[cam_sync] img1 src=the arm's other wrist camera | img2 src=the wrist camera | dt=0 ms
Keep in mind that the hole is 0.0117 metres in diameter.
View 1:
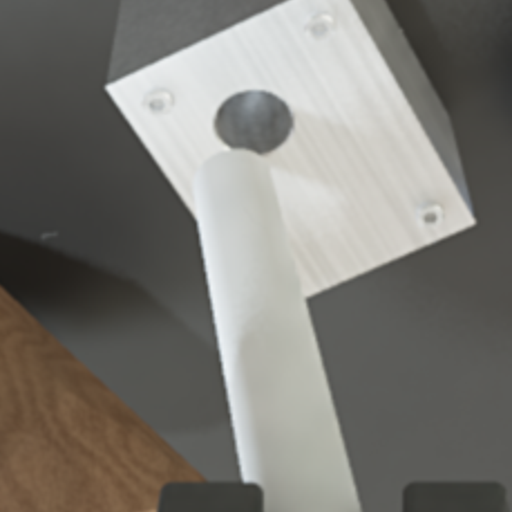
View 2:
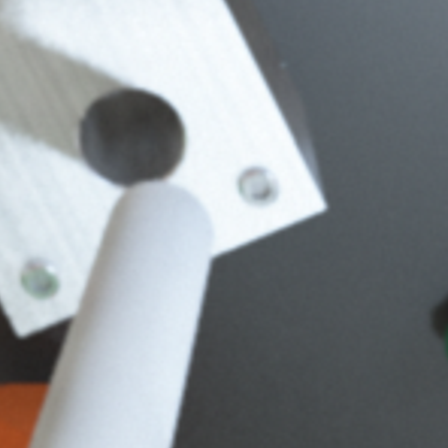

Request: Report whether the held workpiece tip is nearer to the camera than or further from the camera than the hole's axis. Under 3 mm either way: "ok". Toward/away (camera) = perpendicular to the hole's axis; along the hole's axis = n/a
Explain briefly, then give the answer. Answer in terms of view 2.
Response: View 2: tip at (160, 230), hole at (131, 140)
View 1: tip at (232, 182), hole at (253, 124)
Let g be the gap along the axis, d the offset away from view 2's camera, and s the offset to the right in view 2
s ≈ 2.9 mm
In view 2 it looks 8.9 mm out along the axis: 0.41 g + 0.91 d - 0.02 s = 8.9
In view 1 it looks 7.7 mm out along the axis: 0.57 g - 0.82 d + 0.03 s = 7.7
Solving: g = 16.7 mm, d = 2.3 mm
Answer: ok
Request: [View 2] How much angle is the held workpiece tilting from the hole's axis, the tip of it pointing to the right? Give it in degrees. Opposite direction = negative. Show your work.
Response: Tip at (160, 230)
30 mm back along its center line: (115, 394)
If it were straight, that would be at (165, 397)
The difference has a component of 49.8 px to the left
At about 11.85 px/mm, that's 49.8 / 11.85 = 4.2 mm
Its rear end leans asin(4.2 / 30) = 8° that way, so its tip points to the right
Answer: 8
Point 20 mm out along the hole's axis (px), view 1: (254, 209)
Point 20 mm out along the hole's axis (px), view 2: (131, 225)
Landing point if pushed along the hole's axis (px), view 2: (158, 159)
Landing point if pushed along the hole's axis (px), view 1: (233, 112)
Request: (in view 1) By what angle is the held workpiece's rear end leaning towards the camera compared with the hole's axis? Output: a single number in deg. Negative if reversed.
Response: 0
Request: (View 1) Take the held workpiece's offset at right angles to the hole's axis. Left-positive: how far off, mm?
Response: 3.1 mm
